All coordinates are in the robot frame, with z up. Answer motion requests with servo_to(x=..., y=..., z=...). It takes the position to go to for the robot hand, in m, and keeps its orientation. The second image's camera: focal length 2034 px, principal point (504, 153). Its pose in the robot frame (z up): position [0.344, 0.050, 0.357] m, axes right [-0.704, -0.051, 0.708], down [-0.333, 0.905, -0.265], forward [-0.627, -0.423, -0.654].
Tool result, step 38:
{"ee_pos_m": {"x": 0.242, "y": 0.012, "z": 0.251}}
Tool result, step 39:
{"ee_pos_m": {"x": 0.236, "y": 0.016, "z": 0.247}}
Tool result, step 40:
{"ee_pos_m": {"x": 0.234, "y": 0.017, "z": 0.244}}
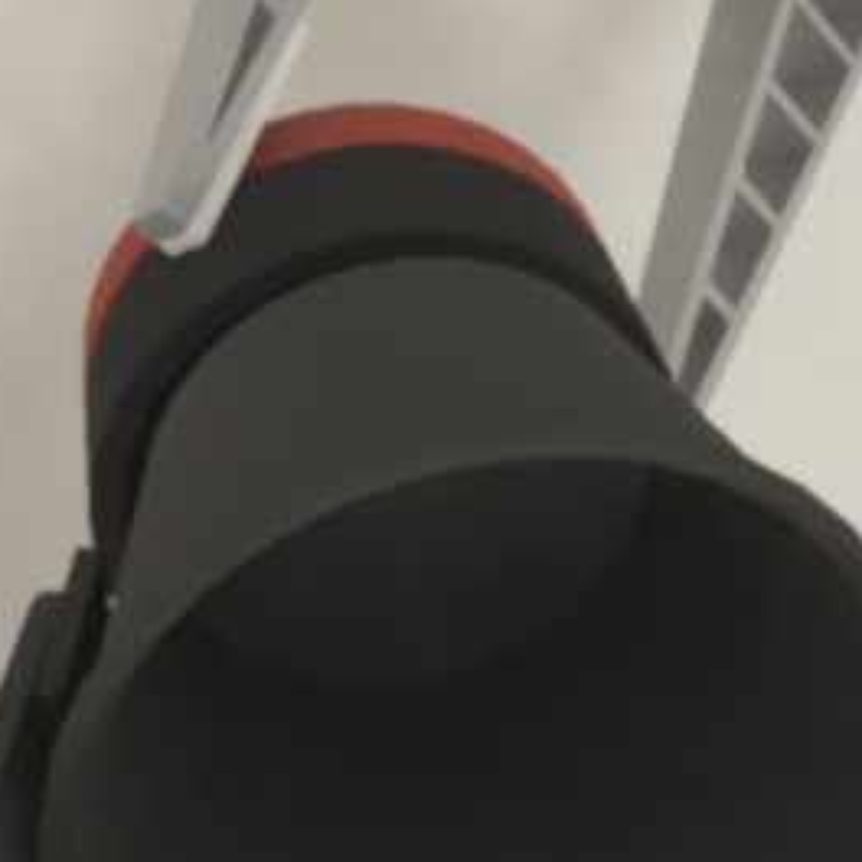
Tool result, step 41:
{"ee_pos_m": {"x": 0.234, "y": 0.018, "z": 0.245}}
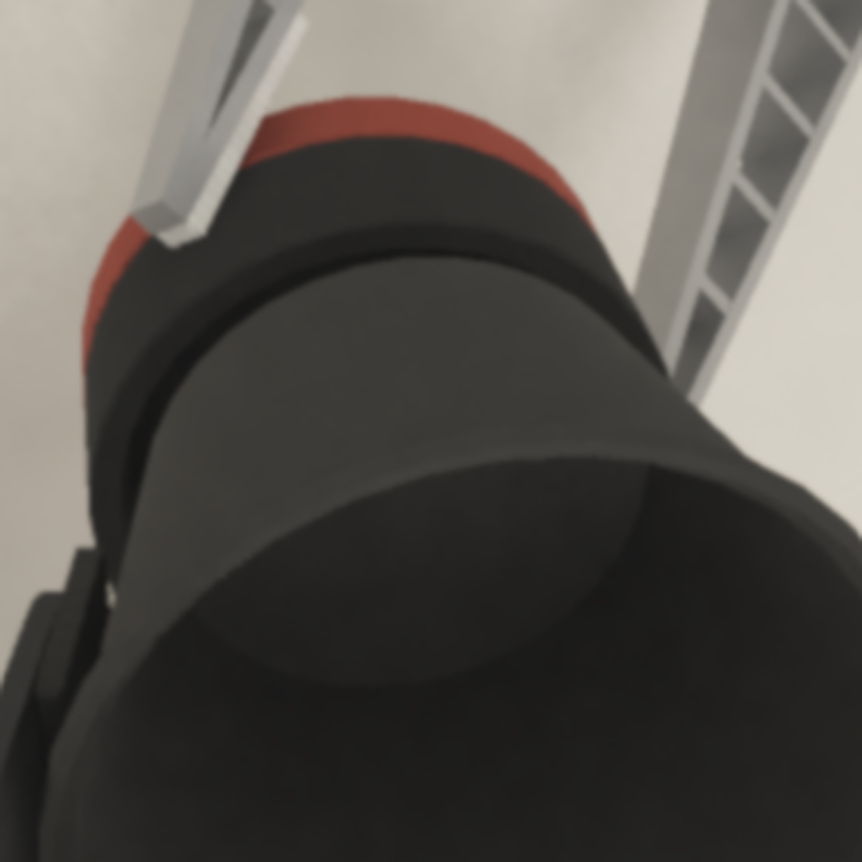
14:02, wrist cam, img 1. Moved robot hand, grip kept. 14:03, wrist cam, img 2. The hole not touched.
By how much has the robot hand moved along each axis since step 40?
{"x": 0.000, "y": 0.001, "z": 0.001}
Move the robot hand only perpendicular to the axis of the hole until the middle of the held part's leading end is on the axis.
servo_to(x=0.229, y=0.023, z=0.241)
